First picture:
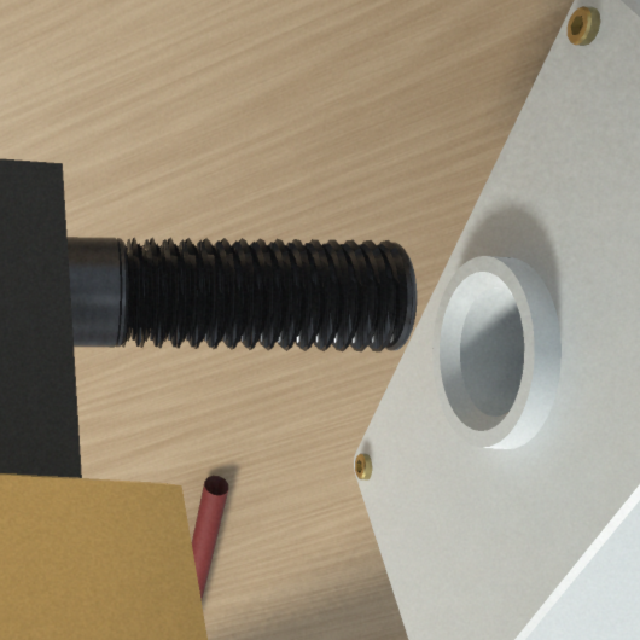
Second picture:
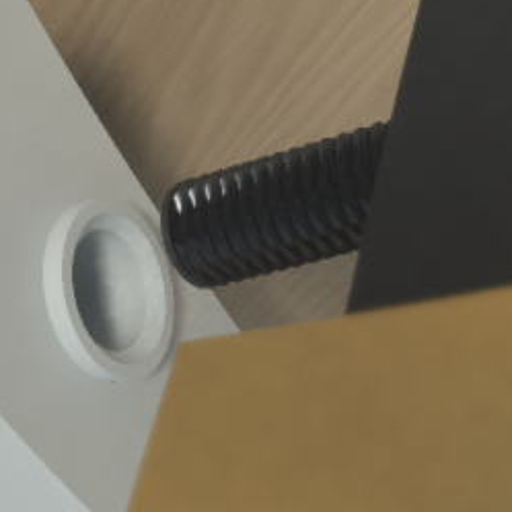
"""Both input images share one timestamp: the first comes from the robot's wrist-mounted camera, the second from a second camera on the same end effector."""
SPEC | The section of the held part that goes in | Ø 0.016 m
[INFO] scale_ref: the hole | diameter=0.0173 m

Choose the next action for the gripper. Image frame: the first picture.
Tilt the held part's tail end 3.1° toward the top of the picture and 2.9° toward the viewer, pivoting on its tip. Move the held part 7 mm toward the bottom of the picture and 7 mm toward the viewer. Then slide it straight in.
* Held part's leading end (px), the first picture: [395, 296]
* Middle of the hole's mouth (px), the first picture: [478, 350]
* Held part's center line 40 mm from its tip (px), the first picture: [112, 292]
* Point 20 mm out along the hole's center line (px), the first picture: [332, 340]
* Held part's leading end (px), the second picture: [192, 235]
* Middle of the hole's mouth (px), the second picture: [120, 288]
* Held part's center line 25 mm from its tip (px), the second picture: [340, 194]
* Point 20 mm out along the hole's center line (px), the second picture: [239, 267]
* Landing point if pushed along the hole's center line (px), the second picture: [144, 245]
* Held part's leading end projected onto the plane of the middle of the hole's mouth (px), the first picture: [455, 300]
